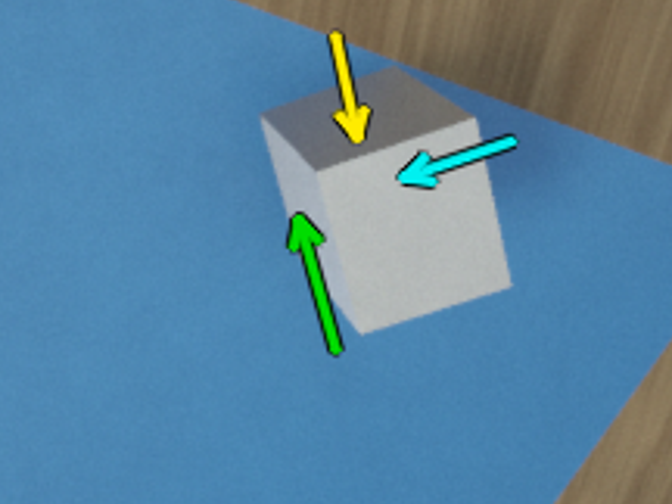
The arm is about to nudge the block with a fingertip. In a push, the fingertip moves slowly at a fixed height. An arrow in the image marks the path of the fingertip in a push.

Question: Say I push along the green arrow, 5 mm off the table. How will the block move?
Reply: It slides, and turns clockwise by about 20° (seen from above).

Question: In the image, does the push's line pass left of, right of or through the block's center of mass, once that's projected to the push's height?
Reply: Left of it

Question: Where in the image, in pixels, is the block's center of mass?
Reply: [378, 195]

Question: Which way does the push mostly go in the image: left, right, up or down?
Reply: up

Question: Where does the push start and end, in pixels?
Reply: From [335, 349] to [299, 219]
